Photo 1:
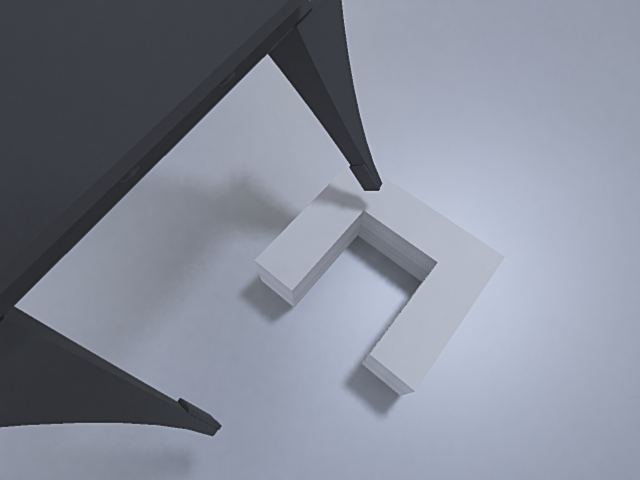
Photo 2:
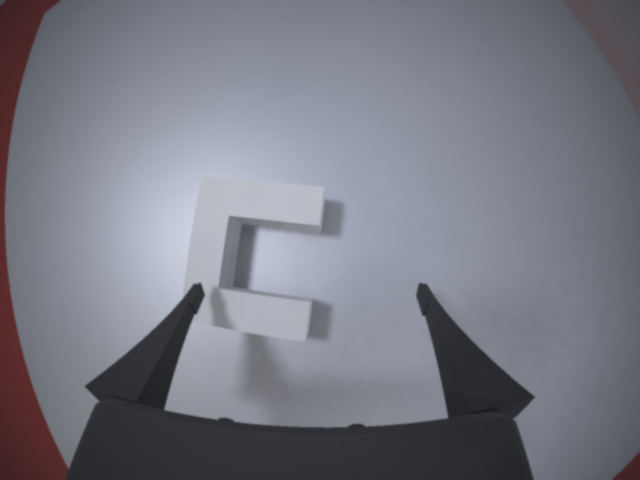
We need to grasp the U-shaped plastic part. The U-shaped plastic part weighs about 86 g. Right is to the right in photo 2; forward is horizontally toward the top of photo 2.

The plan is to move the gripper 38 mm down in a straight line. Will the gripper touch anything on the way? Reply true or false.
true
